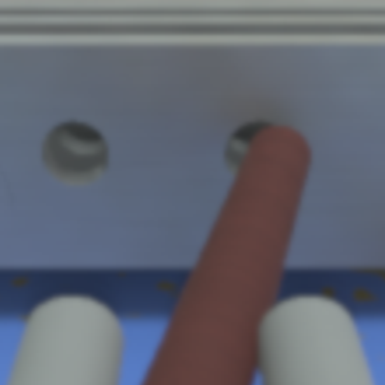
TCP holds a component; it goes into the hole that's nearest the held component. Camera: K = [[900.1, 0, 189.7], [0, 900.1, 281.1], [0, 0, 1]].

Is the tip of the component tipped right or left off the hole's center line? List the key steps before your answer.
Tip at [279, 156]
50 mm back along its center line: [219, 324]
If it were straight, that would be at [324, 331]
The difference has a component of 100.7 px left
At about 10.3 px/mm, that's 100.7 / 10.3 = 9.8 mm
Its tail end leans asin(9.8 / 50) = 11° that way, so its tip points right
Final answer: Right

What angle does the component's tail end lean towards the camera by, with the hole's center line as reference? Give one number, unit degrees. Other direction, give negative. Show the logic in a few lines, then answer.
Tip at [279, 156]
50 mm back along its center line: [219, 324]
If it were straight, that would be at [324, 331]
The difference has a component of 23.6 px towards the camera
At about 8.85 px/mm, that's 23.6 / 8.85 = 2.7 mm
Its tail end leans asin(2.7 / 50) = 3° that way, so its tip points away from the camera
Final answer: 3

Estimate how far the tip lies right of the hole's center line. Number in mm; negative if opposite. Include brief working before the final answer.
Tip at [279, 156], hole at [258, 154]
Gap along the axis ≈ 4.2 mm
Pushed straight in, it lands at [277, 146]
Its miss has a component of 19.7 px right
Scale that way ≈ 6.69 px/mm
Offset = 19.7 / 6.69 = 2.9 mm
Final answer: 2.9

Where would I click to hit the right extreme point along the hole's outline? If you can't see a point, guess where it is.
[291, 146]

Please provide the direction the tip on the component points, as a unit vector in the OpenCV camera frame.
[0.20, -0.45, 0.87]

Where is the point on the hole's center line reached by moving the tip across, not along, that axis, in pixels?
[260, 163]

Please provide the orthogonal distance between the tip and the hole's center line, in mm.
3.0 mm
